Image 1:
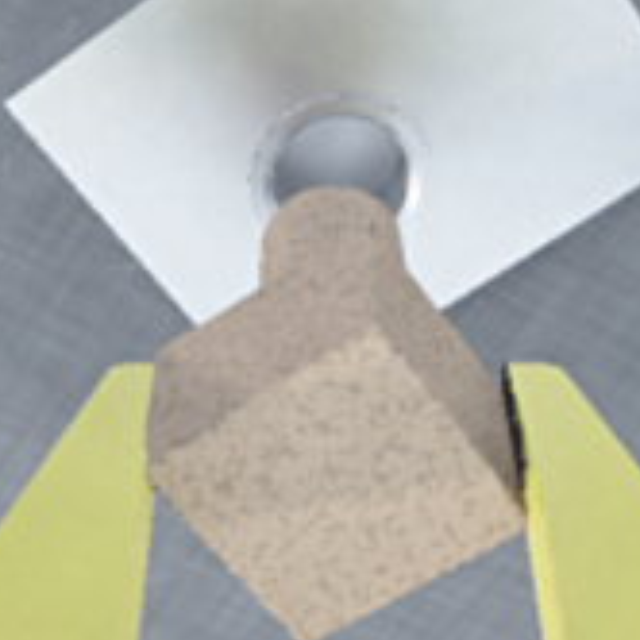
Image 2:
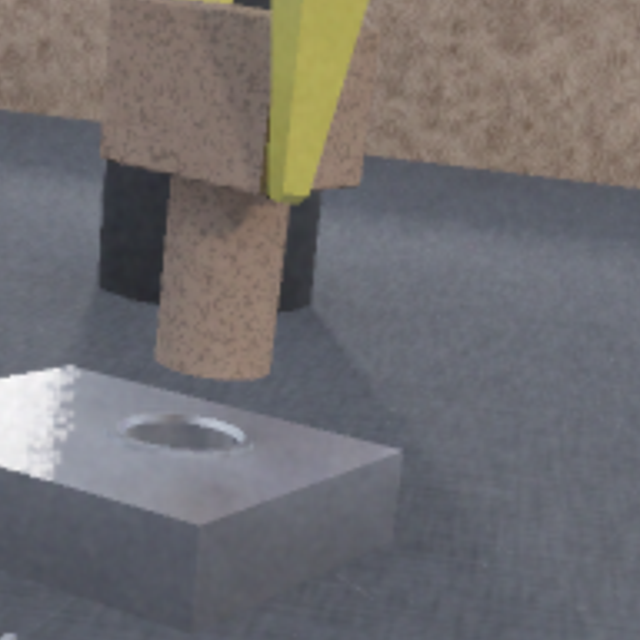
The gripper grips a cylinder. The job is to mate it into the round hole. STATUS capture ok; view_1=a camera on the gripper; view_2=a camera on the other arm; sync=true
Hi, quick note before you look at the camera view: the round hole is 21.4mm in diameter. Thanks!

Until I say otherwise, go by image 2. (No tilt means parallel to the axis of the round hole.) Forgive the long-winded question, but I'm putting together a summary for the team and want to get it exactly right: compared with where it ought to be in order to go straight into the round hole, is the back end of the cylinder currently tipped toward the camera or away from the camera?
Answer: Toward

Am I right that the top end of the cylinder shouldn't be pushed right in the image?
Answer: Yes

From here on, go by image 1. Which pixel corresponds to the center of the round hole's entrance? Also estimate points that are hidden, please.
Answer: [342, 185]

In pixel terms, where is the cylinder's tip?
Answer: [332, 251]

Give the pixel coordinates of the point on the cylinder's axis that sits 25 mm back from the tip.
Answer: [334, 338]

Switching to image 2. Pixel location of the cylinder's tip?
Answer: [212, 363]

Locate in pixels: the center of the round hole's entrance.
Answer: [181, 430]

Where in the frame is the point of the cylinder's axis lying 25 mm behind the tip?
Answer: [227, 226]

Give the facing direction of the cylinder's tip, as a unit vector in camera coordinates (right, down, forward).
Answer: [-0.14, 0.91, 0.39]

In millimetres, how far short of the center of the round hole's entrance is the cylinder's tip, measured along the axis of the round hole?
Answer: 13.4 mm

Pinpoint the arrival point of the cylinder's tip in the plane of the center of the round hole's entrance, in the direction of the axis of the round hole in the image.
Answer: [207, 433]

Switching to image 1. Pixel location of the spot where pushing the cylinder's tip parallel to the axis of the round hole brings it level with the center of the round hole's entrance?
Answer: [327, 212]
